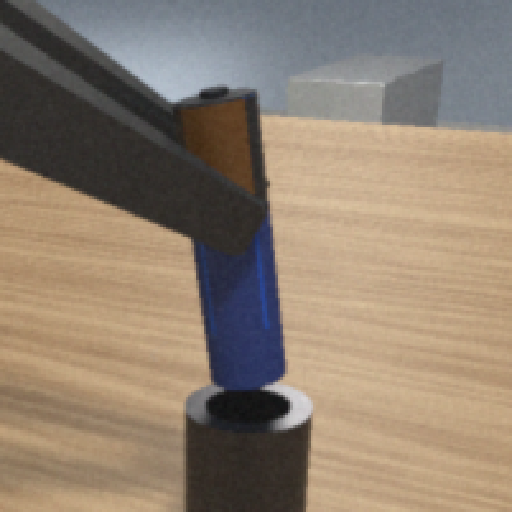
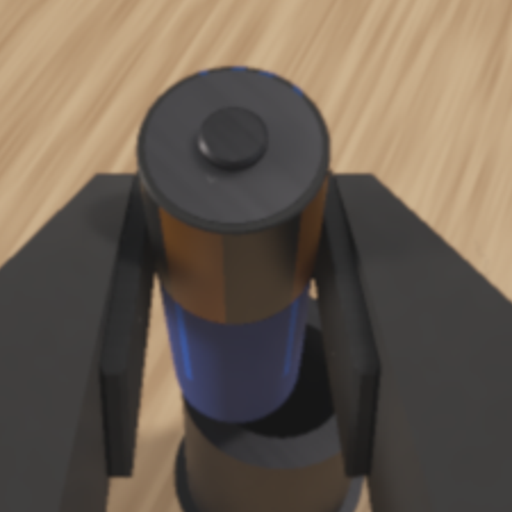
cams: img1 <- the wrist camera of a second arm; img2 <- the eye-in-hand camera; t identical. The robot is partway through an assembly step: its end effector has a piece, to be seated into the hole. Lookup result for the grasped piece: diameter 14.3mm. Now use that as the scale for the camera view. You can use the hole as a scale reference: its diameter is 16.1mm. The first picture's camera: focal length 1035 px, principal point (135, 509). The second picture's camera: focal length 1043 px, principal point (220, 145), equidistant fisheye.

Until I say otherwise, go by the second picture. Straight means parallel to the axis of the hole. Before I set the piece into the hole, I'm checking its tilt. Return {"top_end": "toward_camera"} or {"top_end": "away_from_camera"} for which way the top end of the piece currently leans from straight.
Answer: {"top_end": "toward_camera"}
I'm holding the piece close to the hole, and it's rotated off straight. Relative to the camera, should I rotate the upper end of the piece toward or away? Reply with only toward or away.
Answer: away
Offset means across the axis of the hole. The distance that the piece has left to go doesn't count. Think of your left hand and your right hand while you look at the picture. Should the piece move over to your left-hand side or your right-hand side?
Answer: It should move over to the right-hand side.
